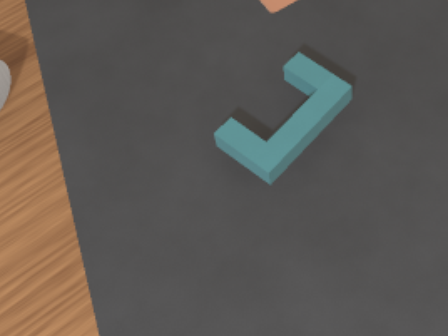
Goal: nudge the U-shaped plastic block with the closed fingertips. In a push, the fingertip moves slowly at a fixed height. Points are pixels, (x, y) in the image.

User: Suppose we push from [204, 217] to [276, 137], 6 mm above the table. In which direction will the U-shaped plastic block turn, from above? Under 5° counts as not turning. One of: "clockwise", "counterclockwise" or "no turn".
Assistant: no turn
